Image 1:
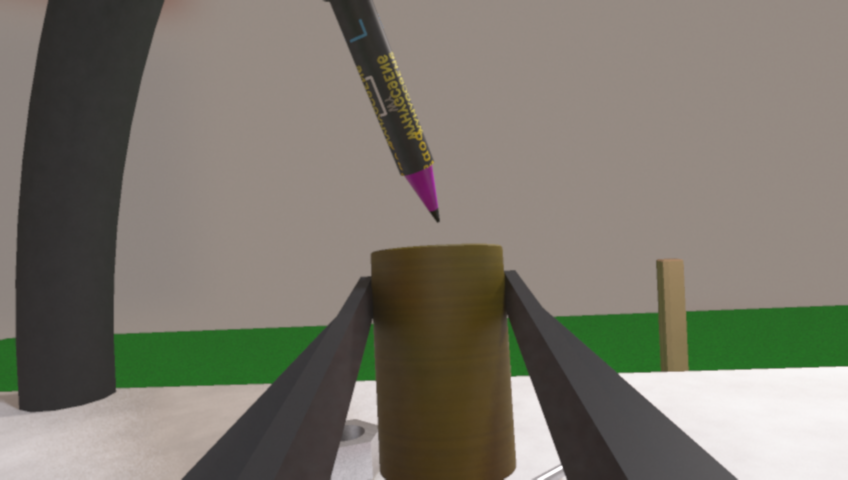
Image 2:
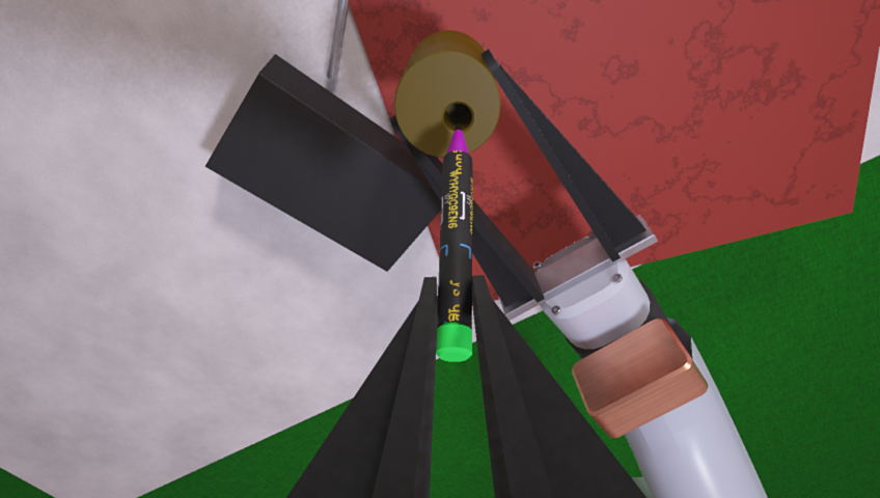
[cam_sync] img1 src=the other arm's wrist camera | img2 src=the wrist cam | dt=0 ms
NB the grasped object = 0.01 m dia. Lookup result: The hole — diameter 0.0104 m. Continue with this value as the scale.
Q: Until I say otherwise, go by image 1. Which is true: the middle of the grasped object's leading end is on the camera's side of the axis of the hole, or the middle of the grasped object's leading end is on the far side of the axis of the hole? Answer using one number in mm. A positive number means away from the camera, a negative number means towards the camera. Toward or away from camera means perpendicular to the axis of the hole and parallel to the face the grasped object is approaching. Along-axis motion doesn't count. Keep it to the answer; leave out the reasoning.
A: 0
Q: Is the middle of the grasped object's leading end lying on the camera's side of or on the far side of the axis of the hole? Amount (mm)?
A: 0 mm
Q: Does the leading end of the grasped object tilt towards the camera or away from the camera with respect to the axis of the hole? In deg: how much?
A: 26.1° away
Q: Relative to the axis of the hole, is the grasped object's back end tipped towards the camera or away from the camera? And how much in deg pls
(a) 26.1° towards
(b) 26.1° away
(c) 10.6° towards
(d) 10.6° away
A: a
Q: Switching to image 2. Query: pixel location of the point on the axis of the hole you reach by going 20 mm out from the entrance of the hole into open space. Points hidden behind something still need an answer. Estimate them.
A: (458, 133)
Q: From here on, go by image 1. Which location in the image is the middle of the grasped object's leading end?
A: (438, 222)
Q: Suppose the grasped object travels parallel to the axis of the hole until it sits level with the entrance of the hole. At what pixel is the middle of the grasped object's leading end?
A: (439, 248)
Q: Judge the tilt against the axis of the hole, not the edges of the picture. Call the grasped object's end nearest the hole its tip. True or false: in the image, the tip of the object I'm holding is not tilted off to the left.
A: True
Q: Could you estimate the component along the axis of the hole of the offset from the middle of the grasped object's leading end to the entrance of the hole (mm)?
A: 7
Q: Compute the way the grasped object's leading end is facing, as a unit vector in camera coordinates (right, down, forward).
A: [0.36, 0.87, 0.34]
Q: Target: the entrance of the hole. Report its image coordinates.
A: (439, 248)
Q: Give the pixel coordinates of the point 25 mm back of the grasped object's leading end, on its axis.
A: (405, 138)
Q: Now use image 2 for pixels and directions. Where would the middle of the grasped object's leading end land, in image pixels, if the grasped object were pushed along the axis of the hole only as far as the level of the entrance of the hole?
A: (458, 118)
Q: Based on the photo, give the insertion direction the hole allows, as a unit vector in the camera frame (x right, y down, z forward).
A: [0.02, -0.48, 0.88]
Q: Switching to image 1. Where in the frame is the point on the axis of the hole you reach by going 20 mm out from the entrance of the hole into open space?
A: (436, 178)
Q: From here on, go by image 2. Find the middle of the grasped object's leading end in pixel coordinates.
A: (458, 123)
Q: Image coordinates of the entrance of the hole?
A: (458, 117)
